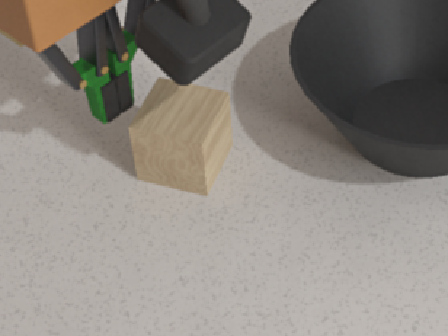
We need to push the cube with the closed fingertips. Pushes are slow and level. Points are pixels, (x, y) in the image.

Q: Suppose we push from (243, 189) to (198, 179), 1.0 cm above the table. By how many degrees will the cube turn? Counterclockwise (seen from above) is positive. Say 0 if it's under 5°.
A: -19
